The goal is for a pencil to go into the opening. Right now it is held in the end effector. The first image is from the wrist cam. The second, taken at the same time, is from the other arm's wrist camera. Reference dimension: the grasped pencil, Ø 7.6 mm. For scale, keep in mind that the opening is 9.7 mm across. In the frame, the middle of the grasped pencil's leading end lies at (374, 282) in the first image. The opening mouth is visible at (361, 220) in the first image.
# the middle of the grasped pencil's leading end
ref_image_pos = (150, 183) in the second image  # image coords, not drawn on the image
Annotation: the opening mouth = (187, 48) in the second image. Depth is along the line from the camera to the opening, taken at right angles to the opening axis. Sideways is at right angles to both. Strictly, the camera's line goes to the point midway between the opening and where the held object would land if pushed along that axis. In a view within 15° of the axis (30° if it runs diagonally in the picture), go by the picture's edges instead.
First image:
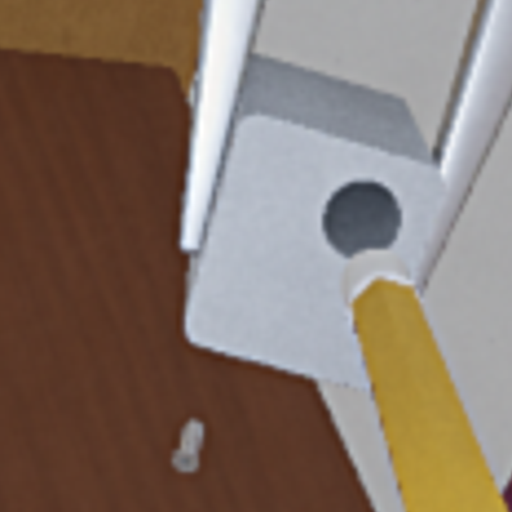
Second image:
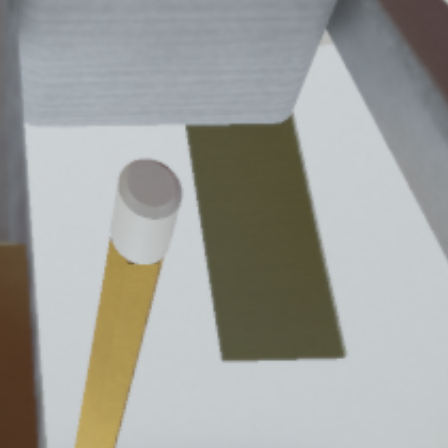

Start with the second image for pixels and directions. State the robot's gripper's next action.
It's lined up and straight, so guide it straight in.
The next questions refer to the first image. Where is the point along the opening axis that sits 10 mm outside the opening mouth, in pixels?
(367, 240)
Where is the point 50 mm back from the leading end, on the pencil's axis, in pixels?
(423, 425)
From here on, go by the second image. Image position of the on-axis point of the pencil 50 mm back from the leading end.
(114, 355)
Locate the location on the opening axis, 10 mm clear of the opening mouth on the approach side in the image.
(173, 104)
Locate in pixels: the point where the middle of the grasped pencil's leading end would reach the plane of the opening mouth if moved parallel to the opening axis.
(183, 45)
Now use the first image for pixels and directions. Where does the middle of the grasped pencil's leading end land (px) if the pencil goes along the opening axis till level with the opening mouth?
(358, 222)
